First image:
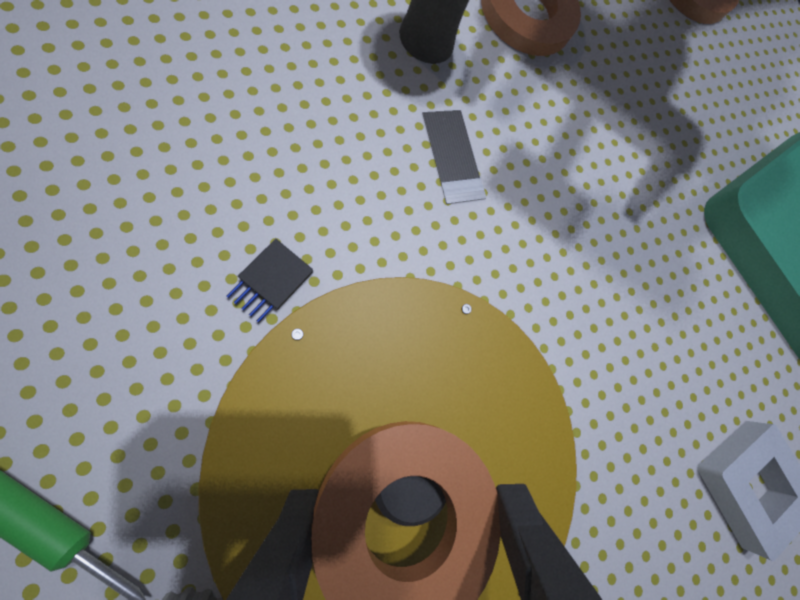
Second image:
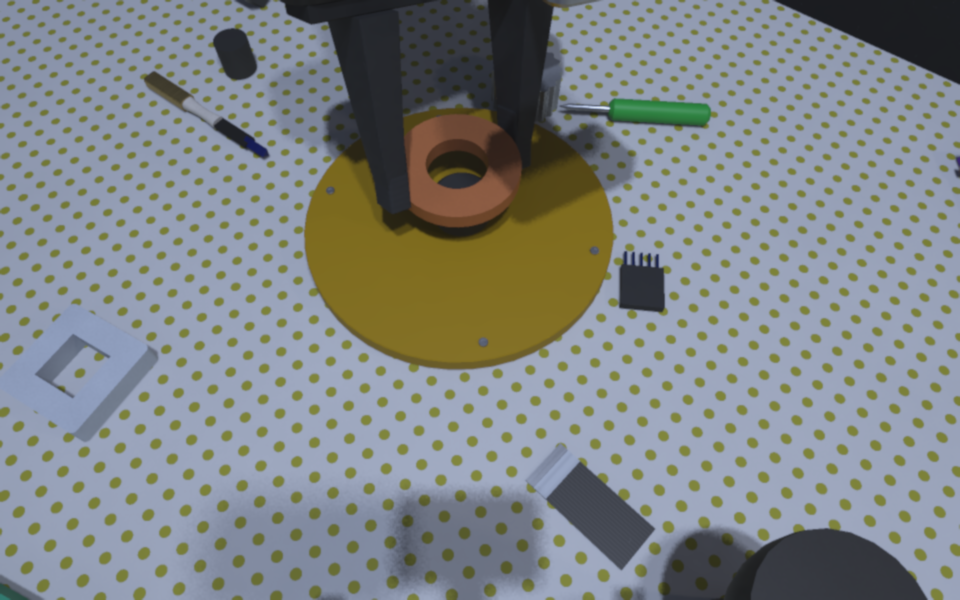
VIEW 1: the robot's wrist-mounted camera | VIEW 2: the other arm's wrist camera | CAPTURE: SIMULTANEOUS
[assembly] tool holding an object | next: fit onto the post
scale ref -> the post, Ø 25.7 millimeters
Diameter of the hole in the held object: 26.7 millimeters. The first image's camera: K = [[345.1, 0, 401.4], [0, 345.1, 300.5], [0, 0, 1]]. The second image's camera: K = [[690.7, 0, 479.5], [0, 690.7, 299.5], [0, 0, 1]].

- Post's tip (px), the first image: [414, 483]
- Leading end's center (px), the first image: [405, 516]
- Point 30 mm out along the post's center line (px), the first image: [448, 527]
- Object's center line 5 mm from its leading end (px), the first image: [410, 523]
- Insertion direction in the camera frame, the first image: [-0.22, 0.18, 0.96]
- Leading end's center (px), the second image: [457, 174]
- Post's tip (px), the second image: [461, 192]
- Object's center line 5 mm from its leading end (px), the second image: [457, 167]
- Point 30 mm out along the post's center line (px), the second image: [460, 144]
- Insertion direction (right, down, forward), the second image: [-0.01, 0.49, 0.87]
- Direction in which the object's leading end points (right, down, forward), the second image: [-0.01, 0.46, 0.89]
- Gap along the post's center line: 1.2 mm
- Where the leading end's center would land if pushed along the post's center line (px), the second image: [457, 176]
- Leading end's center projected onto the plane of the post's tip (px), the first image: [405, 514]
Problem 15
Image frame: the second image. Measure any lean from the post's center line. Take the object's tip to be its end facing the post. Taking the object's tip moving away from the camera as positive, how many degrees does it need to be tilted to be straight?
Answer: -2°
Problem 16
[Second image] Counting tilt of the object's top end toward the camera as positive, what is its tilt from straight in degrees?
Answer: 2°
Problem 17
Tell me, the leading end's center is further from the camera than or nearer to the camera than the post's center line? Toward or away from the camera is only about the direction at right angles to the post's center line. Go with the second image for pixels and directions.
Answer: Further
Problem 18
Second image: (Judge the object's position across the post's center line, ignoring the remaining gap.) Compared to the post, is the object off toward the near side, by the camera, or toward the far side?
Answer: Toward the far side, 8.9 mm.
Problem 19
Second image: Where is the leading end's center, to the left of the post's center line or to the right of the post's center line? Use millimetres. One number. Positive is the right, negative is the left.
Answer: -1.5
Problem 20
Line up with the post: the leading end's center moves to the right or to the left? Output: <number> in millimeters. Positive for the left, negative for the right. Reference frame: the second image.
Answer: -1.5
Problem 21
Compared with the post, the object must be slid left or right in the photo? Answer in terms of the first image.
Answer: Right
